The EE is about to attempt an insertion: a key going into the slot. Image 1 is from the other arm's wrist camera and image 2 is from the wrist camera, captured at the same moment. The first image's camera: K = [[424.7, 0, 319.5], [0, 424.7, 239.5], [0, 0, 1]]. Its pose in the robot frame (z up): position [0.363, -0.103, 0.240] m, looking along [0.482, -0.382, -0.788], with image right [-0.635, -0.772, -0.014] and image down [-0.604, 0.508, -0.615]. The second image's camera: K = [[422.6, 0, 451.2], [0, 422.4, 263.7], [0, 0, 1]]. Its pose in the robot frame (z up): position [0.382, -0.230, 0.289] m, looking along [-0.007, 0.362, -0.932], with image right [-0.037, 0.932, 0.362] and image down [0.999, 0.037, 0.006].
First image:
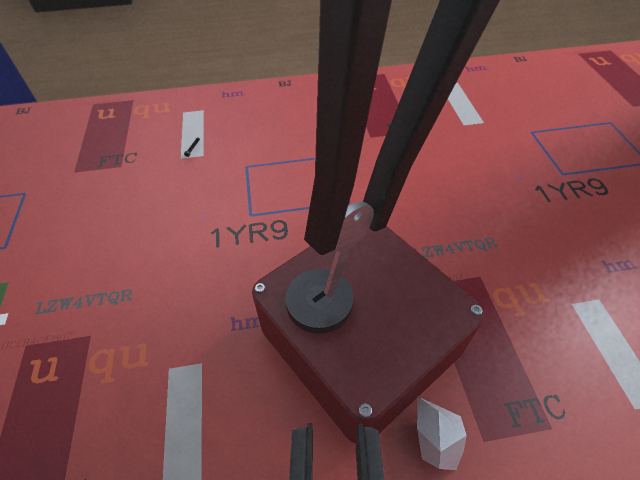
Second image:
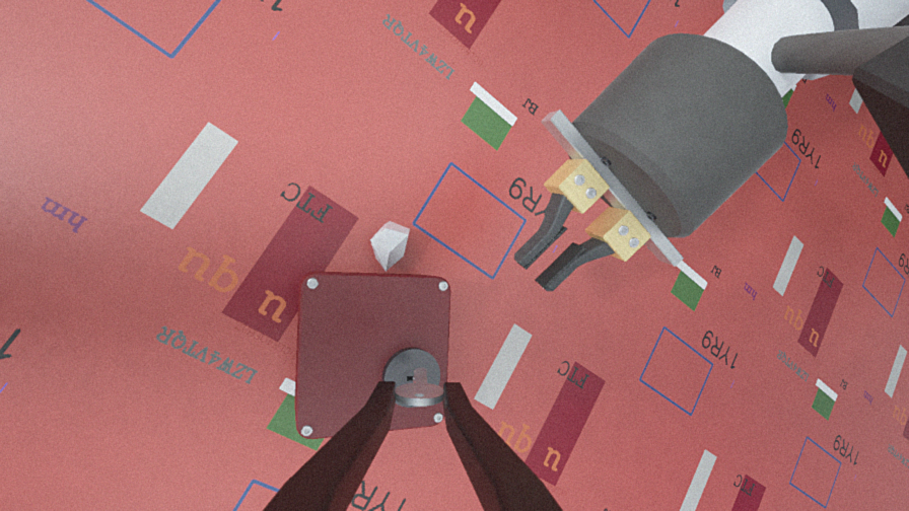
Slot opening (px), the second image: (413, 378)
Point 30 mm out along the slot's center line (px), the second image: (430, 394)
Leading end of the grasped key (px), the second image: (420, 369)
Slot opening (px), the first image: (319, 296)
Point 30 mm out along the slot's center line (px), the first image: (318, 259)

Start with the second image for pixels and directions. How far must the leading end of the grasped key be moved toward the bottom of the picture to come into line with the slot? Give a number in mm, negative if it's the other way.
8

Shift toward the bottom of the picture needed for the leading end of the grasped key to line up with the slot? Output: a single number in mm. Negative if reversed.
8
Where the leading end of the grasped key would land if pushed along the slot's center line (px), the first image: (329, 308)
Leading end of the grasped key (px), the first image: (329, 295)
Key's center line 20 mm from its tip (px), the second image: (419, 380)
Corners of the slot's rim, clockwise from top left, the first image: (311, 299), (323, 290), (327, 294), (315, 302)

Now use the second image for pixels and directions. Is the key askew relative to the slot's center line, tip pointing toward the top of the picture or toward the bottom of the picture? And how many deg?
1° up

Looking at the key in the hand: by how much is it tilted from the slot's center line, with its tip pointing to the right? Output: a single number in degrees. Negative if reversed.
17

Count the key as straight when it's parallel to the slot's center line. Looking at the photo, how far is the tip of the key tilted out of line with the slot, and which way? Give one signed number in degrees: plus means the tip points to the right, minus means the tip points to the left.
17°
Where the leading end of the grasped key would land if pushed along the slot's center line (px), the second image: (414, 364)
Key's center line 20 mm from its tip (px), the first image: (339, 262)

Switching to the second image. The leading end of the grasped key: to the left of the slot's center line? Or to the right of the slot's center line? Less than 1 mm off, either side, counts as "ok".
ok
